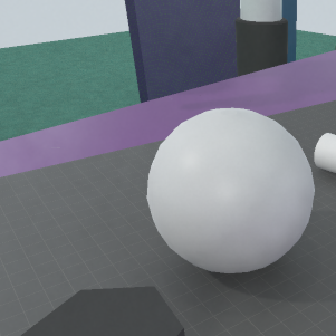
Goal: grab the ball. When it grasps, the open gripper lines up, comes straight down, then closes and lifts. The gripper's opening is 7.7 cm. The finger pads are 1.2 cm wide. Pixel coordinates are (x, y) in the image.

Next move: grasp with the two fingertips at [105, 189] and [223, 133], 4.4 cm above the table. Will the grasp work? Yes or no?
No
